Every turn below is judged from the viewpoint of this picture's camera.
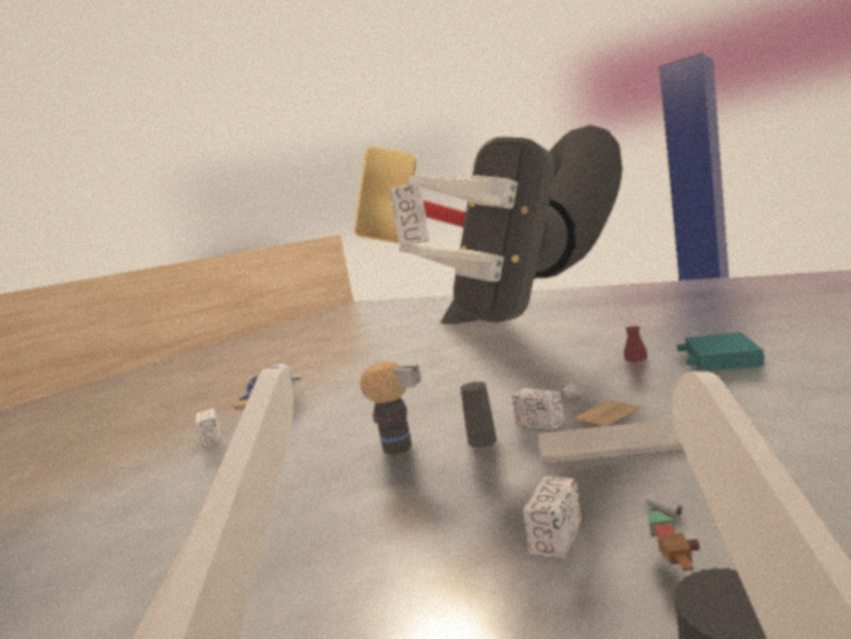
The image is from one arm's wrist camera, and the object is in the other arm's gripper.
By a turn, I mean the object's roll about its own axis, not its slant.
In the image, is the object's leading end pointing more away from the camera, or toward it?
toward
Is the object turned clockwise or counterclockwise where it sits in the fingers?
counterclockwise
